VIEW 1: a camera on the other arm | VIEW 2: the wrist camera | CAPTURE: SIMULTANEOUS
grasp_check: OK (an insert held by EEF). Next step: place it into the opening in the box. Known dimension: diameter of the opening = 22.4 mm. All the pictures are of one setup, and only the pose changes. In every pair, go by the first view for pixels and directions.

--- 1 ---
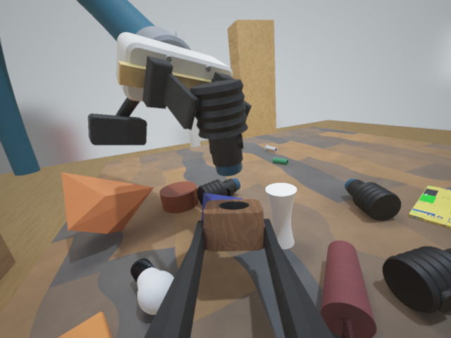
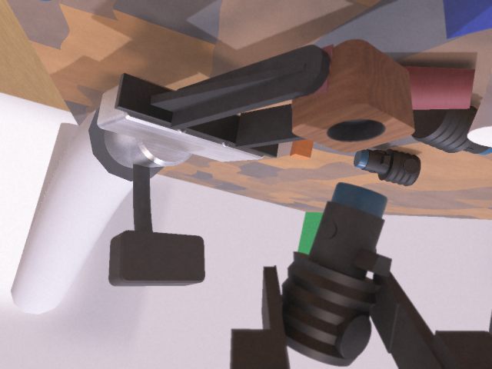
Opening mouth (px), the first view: (233, 205)
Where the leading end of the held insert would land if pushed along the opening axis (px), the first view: (230, 203)

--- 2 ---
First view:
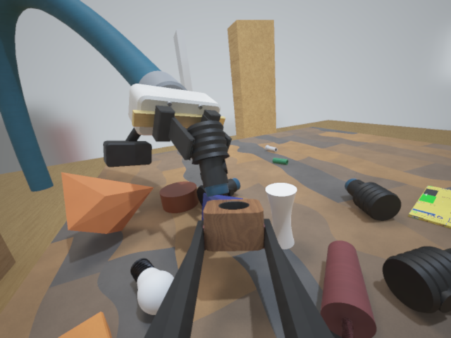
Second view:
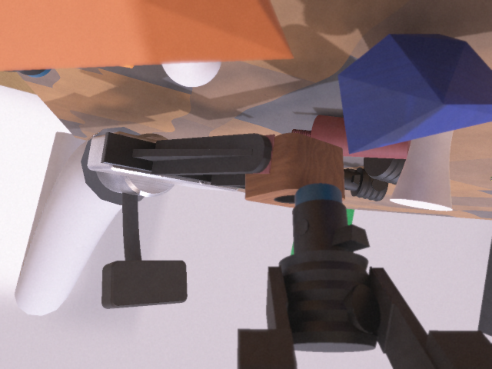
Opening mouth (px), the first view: (233, 205)
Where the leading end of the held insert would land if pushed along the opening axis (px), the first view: (218, 197)

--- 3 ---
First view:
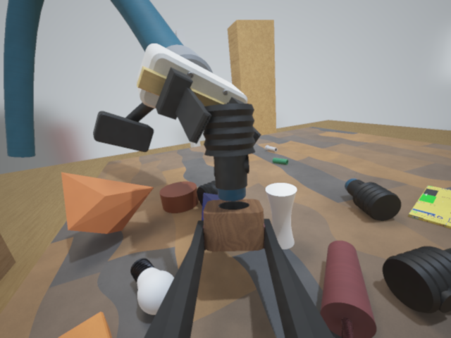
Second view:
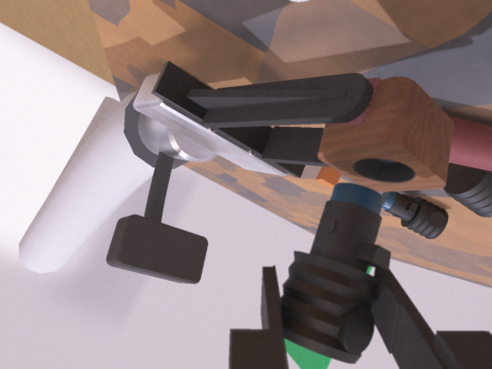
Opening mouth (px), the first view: (233, 205)
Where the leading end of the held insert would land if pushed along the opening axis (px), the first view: (232, 208)
